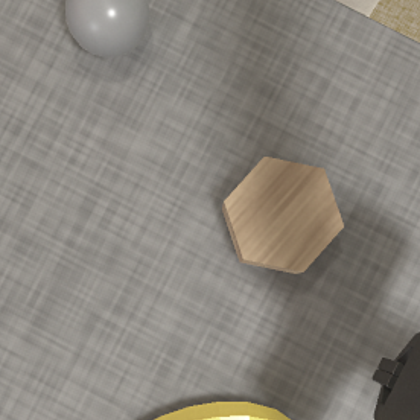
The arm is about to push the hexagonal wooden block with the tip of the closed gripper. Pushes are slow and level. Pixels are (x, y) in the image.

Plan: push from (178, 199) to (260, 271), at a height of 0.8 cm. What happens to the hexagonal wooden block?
It slides, and turns counterclockwise by about 50° (seen from above).
